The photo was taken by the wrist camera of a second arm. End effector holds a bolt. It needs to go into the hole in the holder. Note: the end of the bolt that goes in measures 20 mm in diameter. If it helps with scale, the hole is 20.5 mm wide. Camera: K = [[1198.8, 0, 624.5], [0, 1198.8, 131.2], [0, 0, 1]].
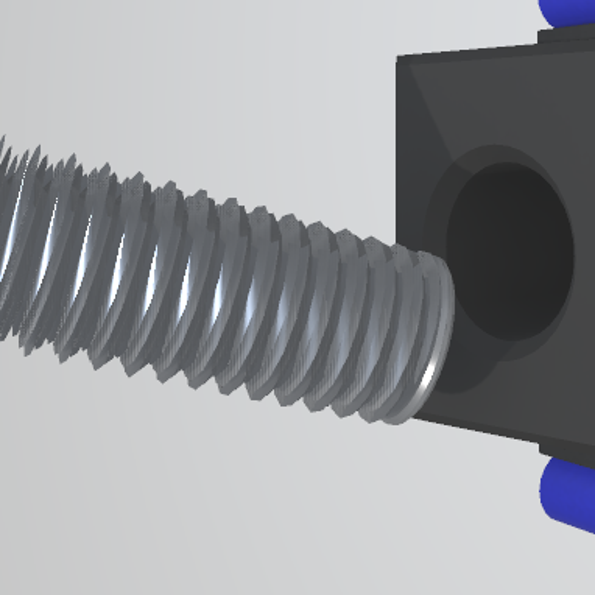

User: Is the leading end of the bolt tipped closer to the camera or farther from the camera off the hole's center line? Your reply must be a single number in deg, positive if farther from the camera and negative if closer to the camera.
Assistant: -18
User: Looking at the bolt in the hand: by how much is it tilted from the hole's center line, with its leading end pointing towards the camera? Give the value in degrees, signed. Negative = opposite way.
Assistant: +18
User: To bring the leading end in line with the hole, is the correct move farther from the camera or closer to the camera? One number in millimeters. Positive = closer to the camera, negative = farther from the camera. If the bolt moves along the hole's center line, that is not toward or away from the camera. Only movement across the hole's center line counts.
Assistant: +8
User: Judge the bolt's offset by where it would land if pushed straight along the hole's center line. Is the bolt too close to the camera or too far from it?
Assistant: Too far
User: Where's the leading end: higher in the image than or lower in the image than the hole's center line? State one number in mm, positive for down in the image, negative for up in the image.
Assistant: +9
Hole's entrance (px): (494, 252)
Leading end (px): (417, 339)
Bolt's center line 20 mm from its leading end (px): (243, 299)
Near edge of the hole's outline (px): (560, 241)
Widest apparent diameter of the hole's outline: 181 px
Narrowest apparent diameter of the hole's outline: 127 px
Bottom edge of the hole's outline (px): (505, 343)
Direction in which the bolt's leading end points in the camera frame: [0.83, 0.30, 0.48]
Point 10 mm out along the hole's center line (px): (427, 258)
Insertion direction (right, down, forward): [0.63, 0.01, 0.78]
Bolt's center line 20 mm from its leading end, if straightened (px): (264, 364)
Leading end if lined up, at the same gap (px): (456, 256)
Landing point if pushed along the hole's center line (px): (455, 333)
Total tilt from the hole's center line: 27°
